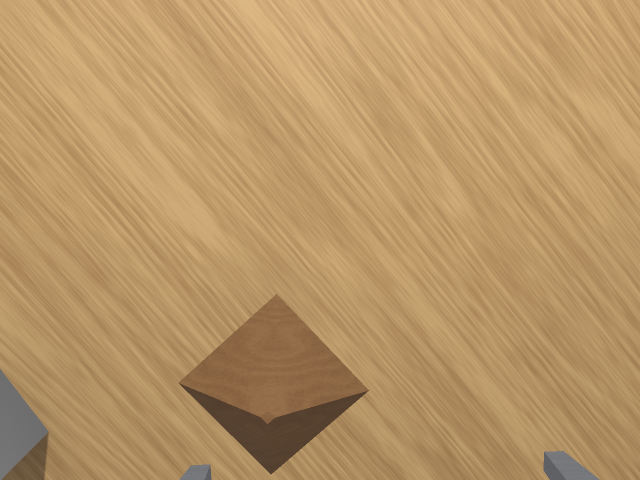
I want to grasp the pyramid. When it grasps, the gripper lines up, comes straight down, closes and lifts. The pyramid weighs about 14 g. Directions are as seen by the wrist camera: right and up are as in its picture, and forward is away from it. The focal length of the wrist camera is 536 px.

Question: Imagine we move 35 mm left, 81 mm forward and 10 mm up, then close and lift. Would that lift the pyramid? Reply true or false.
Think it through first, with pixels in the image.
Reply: Open fingertips: (161, 353) and (359, 345)
Their height above the table: 5 mm
Way in: clear.
The fingers overlap it by 11 mm from their tips.
They meet a corner or a slope.
That's too steep for friction to hold.
Answer: false
